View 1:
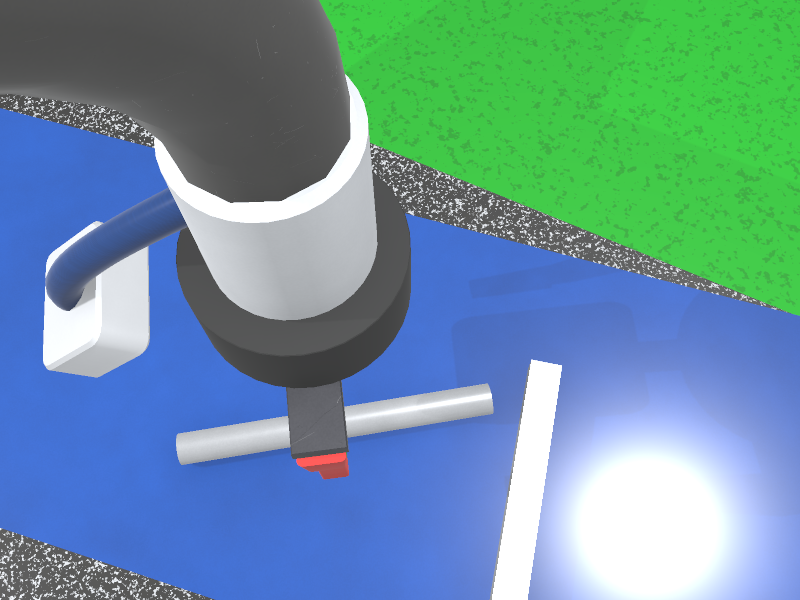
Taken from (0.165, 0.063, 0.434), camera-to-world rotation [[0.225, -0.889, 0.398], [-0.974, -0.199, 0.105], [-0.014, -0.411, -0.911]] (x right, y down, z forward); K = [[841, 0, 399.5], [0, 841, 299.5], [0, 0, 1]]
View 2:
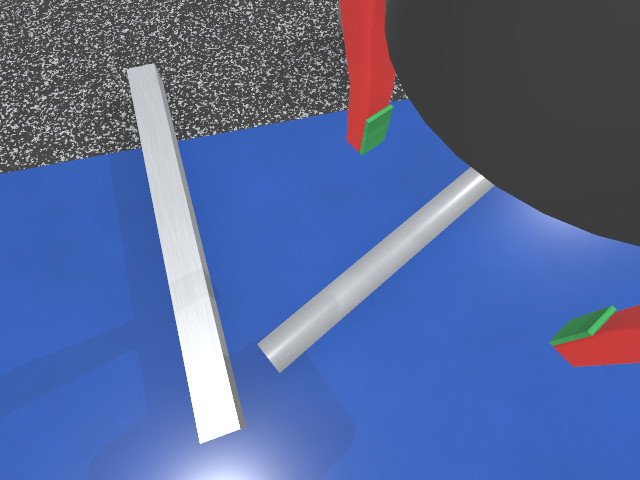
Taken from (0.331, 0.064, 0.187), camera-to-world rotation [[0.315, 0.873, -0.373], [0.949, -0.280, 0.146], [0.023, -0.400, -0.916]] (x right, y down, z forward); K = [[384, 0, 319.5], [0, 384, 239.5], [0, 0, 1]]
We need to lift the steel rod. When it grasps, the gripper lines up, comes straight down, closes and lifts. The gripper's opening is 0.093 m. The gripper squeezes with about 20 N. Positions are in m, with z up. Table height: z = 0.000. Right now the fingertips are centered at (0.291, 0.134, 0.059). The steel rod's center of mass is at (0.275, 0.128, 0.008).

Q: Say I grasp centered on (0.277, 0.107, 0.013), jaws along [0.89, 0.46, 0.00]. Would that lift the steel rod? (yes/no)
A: no
